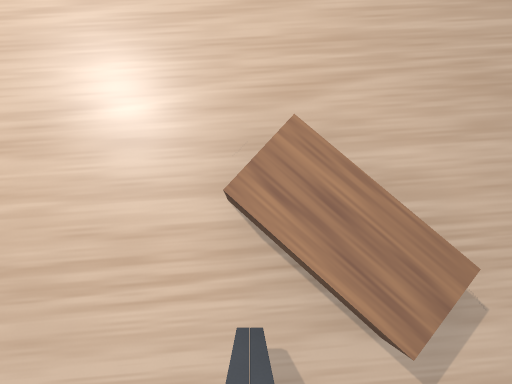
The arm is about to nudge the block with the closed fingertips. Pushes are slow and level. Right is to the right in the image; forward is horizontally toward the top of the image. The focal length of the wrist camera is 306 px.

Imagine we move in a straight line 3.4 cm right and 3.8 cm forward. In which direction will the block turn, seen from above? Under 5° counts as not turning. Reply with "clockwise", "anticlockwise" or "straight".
straight

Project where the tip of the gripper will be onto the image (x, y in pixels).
(330, 243)
